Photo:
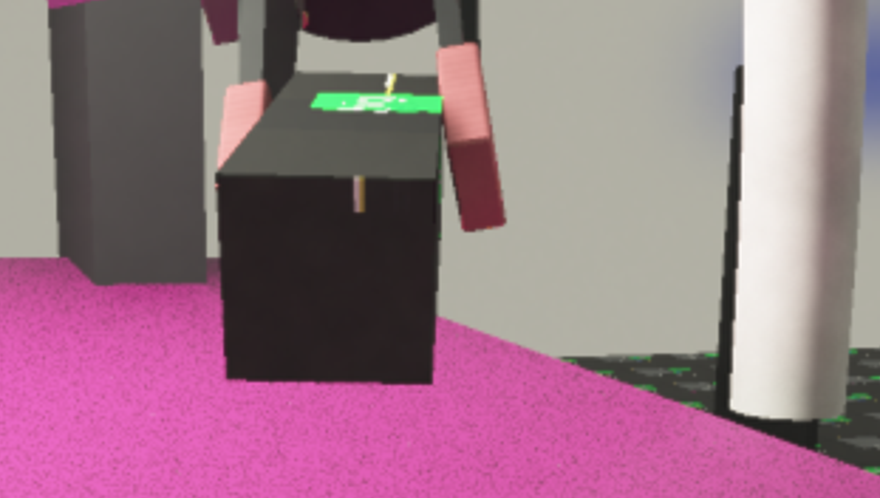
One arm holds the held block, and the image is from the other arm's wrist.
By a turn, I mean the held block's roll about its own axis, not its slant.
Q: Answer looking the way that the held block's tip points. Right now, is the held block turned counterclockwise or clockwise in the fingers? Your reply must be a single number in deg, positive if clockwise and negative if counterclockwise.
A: -11
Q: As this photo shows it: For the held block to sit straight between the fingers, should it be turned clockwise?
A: No
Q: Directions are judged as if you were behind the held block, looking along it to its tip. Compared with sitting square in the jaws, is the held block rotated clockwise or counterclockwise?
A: Counterclockwise
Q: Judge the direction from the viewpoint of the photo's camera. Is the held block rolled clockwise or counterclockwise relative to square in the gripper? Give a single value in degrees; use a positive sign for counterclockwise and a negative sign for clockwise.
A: -11
